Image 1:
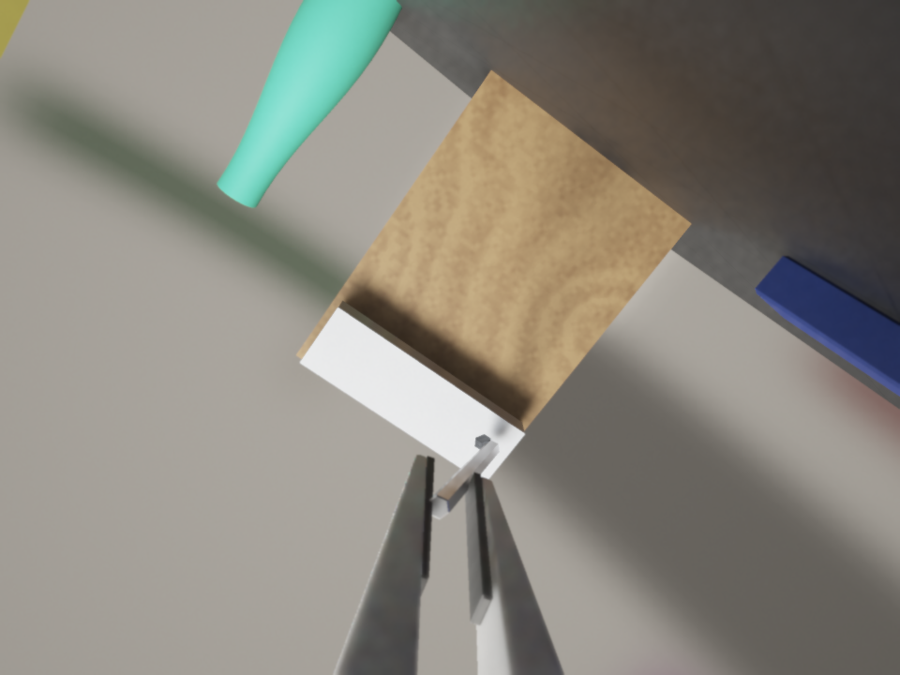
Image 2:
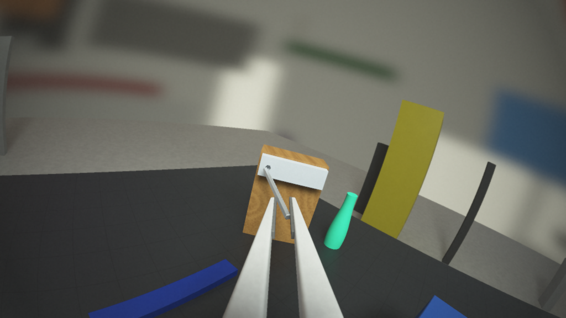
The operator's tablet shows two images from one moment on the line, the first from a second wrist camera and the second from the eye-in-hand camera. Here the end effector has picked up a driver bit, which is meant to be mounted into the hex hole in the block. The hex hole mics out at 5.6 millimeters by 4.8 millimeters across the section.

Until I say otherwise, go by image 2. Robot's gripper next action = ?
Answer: Tilt the driver bit's tail end 18 degrees left and 6 degrees to the near side, pivoting on its tip. Twist it 15 degrees clockwise, as seen from its tail end. Move the driver bit 2 mm right and 1 mm to the near side. Then guide it straight in.
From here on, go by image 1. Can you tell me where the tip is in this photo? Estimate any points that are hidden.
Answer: (492, 448)
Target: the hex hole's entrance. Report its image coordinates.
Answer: (483, 442)
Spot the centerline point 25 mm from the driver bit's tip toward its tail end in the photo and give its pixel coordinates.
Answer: (477, 464)
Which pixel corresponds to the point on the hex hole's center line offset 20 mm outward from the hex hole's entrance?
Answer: (485, 475)
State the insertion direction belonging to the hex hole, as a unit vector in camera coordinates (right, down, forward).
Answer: [0.01, -0.28, 0.96]
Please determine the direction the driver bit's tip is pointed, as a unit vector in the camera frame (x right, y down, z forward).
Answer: [0.20, -0.01, 0.98]
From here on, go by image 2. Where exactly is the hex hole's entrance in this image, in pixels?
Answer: (268, 167)
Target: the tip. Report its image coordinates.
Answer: (265, 169)
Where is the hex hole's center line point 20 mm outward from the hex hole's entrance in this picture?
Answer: (266, 174)
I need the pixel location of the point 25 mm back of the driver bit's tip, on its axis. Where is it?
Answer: (271, 183)
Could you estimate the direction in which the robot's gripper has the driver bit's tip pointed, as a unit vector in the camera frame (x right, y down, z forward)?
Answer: [-0.28, -0.41, 0.87]
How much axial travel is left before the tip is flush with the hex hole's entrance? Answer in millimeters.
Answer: 3 mm
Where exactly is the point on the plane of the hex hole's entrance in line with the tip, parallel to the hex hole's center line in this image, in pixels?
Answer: (265, 168)
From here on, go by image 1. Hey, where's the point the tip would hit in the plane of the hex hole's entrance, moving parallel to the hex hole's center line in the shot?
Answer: (491, 443)
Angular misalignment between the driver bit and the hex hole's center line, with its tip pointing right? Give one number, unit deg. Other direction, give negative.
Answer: 10
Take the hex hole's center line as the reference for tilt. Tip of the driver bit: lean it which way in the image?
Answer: Left
